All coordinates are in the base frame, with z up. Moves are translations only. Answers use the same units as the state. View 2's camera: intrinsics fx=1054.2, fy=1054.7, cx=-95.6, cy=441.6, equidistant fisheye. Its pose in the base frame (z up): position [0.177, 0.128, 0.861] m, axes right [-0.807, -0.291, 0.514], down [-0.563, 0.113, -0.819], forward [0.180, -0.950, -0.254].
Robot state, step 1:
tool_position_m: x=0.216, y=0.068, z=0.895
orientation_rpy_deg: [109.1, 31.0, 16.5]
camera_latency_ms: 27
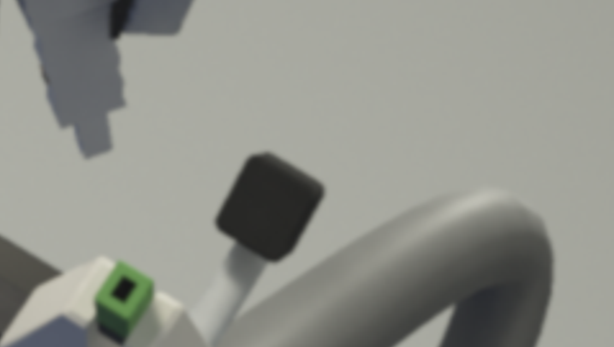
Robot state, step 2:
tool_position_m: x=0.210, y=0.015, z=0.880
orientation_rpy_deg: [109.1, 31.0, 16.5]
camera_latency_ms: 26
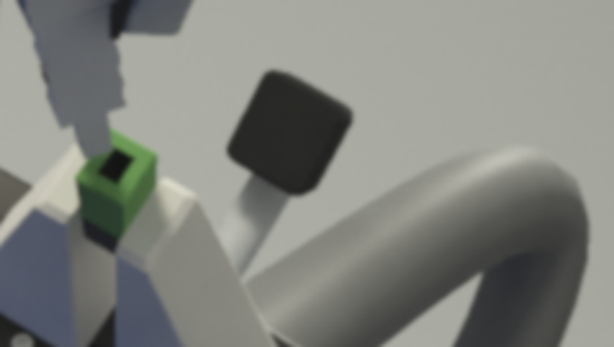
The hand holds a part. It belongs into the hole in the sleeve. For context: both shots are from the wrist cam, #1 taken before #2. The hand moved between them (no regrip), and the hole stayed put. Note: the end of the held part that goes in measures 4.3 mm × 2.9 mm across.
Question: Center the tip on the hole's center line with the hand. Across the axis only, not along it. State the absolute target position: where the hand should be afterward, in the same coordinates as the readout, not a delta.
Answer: x=0.207, y=0.015, z=0.880
